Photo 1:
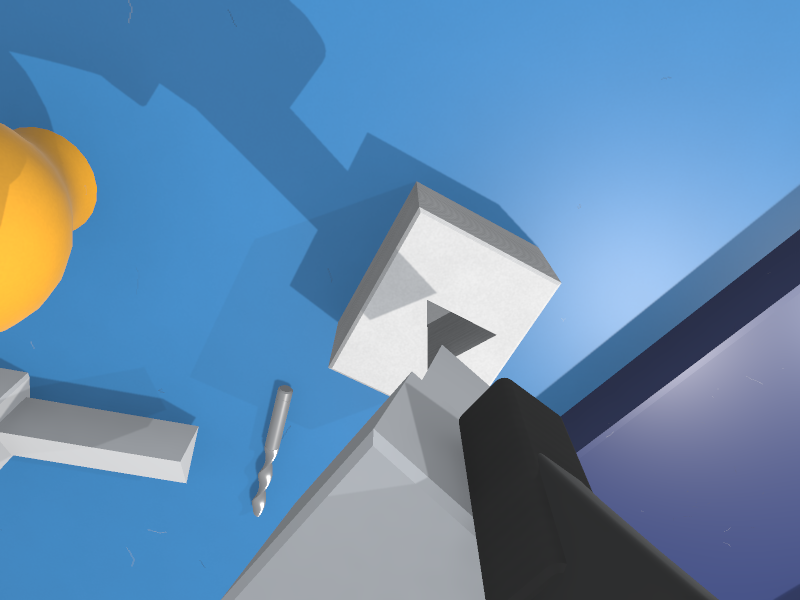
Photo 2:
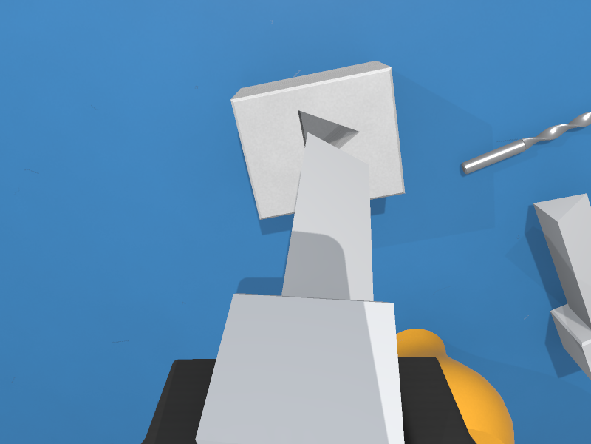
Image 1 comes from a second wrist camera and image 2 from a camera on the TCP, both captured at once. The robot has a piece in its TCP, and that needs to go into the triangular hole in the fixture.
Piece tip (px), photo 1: [458, 390]
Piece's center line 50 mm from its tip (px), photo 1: [432, 471]
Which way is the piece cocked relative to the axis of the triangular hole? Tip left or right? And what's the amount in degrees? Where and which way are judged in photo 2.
Right, 5.7 degrees
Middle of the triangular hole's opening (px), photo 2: [322, 138]
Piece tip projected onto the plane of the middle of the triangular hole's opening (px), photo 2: [322, 140]
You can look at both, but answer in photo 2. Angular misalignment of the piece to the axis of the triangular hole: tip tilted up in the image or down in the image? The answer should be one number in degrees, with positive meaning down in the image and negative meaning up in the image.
-17.9
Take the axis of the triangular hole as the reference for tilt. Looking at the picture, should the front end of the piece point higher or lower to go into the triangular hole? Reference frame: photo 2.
lower
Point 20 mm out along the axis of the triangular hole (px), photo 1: [456, 371]
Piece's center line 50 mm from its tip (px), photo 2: [316, 298]
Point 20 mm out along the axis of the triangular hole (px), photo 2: [325, 153]
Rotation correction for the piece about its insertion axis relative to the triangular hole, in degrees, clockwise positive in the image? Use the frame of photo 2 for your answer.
-10.3
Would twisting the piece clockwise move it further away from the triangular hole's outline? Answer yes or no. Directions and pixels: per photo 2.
Yes
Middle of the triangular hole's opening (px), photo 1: [450, 335]
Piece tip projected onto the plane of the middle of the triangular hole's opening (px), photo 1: [449, 335]
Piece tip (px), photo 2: [328, 163]
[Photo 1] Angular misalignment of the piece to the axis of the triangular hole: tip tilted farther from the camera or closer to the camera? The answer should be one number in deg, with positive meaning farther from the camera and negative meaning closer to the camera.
17.5
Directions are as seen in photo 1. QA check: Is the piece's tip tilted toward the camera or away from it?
The tip is tilted 17.5° away from the camera.
